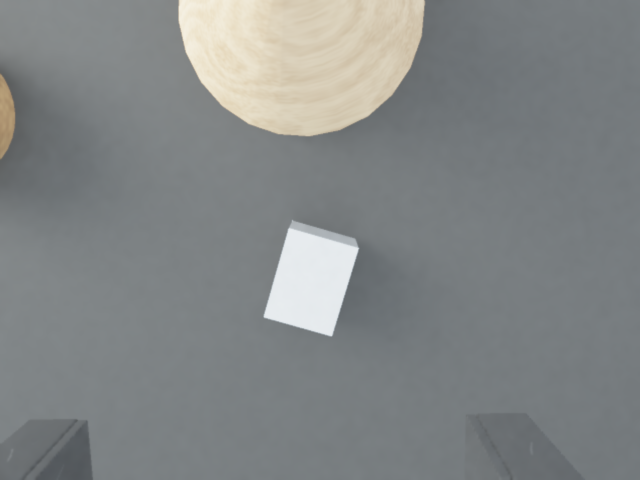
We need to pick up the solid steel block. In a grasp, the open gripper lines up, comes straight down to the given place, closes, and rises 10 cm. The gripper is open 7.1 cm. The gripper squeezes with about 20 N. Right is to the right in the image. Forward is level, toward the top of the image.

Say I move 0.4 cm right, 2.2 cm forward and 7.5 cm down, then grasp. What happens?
It's held firmly, and lifts cleanly.
